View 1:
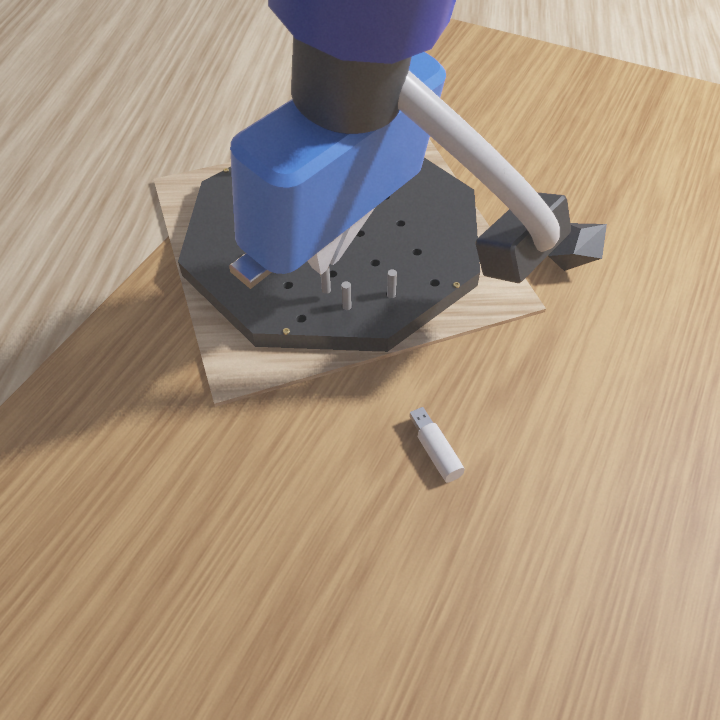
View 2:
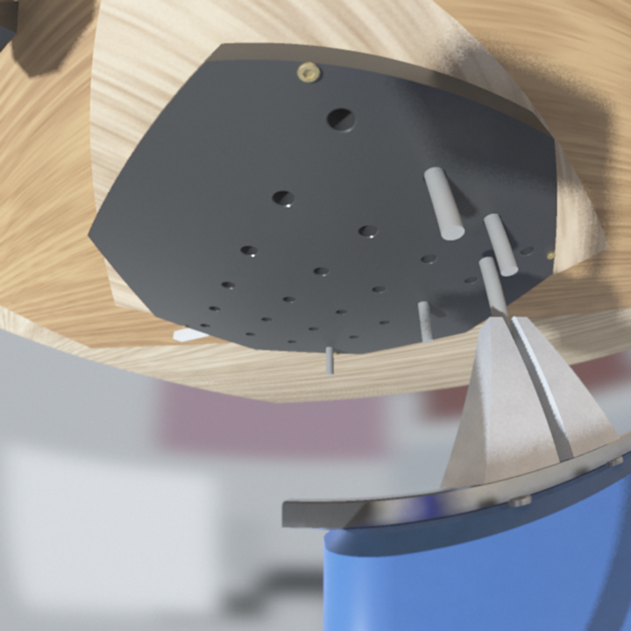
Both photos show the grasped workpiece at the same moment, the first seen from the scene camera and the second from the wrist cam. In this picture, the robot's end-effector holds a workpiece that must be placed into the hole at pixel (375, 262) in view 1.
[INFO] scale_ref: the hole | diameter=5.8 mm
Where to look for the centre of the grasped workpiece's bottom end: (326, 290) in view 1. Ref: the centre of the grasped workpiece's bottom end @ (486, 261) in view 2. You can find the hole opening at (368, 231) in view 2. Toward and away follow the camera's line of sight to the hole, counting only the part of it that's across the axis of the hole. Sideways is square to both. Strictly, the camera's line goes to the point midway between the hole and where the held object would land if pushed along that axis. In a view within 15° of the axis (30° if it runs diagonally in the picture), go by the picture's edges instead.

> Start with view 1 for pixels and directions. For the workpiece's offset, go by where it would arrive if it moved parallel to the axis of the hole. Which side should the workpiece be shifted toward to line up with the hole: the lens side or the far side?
the far side
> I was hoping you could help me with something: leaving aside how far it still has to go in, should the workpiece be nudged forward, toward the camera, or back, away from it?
back
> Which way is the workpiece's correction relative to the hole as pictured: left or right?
Right
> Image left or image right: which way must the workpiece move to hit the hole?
Image right
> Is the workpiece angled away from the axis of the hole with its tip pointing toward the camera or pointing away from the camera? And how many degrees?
away, 0.3 deg
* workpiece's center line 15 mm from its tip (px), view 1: (325, 272)
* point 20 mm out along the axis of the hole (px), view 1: (375, 238)
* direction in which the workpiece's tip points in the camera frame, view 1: [0.01, 0.60, 0.80]
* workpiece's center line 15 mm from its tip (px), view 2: (497, 302)
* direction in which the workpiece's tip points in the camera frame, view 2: [0.00, -0.92, 0.38]
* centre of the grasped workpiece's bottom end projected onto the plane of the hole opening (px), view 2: (481, 245)
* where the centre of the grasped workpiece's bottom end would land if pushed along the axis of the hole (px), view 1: (326, 297)
